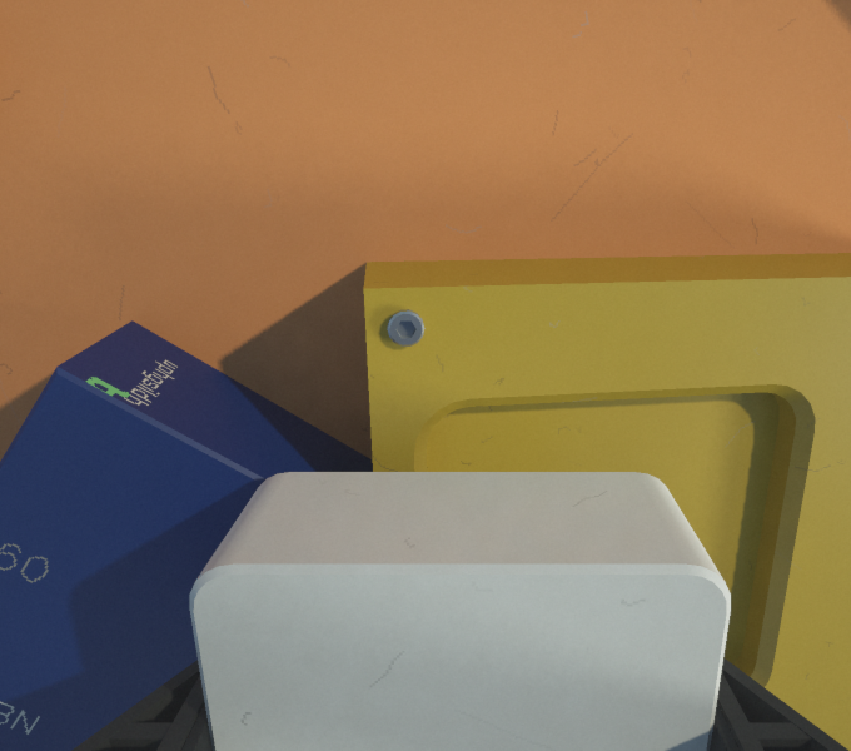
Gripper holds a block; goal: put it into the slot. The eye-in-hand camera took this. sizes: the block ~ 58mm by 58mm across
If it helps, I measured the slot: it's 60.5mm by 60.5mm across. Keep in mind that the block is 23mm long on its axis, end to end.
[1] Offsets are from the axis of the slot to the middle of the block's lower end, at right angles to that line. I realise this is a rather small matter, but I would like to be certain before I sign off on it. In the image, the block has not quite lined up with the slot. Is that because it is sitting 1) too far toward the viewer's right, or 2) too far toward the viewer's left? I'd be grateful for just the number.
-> 2
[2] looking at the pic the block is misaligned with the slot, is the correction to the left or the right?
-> to the right
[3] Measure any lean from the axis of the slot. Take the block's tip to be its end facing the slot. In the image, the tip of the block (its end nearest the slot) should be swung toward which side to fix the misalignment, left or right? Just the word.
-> left
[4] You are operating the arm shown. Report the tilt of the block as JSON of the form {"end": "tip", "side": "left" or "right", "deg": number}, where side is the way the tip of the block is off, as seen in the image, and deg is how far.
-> {"end": "tip", "side": "right", "deg": 8}
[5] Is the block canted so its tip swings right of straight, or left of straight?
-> Right
